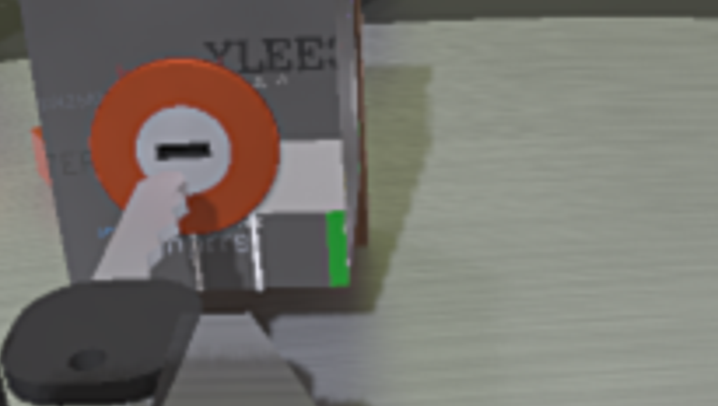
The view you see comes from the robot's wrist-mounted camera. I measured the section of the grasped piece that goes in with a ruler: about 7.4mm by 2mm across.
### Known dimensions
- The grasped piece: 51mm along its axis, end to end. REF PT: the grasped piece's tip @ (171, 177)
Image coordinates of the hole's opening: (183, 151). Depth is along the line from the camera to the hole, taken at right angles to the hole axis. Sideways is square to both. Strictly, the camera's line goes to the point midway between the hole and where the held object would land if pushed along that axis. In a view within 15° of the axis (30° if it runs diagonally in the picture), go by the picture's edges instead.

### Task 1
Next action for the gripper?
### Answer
It's lined up and straight, so slide it straight in.
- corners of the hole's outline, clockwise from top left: (154, 144), (210, 141), (211, 157), (156, 160)
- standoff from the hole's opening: 8.7 mm
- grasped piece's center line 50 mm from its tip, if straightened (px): (83, 390)
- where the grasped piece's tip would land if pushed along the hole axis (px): (182, 152)
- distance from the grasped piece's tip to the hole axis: 0.2 mm
